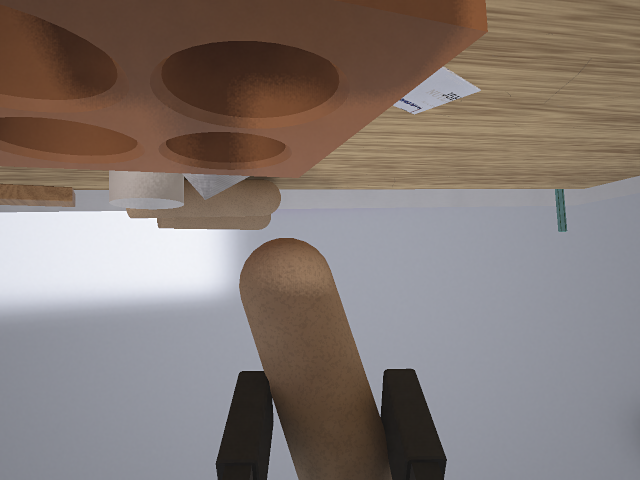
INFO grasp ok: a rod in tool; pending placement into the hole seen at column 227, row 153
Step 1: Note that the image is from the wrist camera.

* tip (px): (272, 240)
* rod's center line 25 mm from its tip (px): (295, 312)
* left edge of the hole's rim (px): (167, 153)
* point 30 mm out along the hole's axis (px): (230, 252)
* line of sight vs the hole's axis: 74°
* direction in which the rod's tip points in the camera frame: [-0.32, -0.95, 0.07]
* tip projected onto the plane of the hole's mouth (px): (269, 164)
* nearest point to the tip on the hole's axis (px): (230, 239)
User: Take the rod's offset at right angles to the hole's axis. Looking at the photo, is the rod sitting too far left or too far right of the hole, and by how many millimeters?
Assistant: Too far right, 13.2 mm
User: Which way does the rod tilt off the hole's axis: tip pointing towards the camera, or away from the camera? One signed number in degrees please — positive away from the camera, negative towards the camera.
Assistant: 3
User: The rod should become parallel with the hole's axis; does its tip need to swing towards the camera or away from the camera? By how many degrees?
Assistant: 3° towards
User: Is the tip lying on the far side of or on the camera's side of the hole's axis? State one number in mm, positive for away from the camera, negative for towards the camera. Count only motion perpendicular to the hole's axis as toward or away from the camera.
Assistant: 12.6
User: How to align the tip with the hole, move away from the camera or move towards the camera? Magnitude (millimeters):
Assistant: 12.6 mm towards
